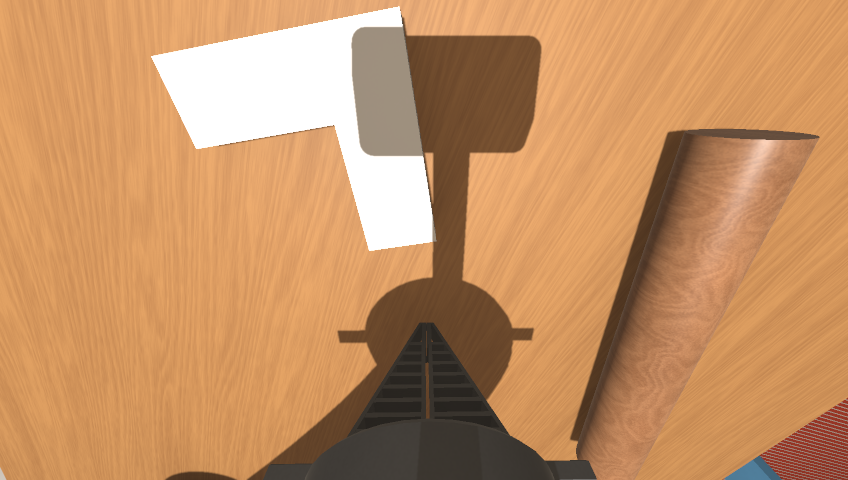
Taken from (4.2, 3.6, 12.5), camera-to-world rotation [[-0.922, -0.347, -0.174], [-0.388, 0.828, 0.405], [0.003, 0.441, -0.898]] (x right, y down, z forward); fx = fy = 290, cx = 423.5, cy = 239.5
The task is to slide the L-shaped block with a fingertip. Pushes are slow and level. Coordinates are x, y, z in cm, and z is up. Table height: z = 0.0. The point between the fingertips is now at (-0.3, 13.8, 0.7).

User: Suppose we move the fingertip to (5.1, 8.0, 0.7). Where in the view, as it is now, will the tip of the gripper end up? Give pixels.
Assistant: (363, 194)

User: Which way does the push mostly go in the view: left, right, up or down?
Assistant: up

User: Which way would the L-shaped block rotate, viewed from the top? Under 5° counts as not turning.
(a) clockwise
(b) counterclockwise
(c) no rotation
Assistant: c
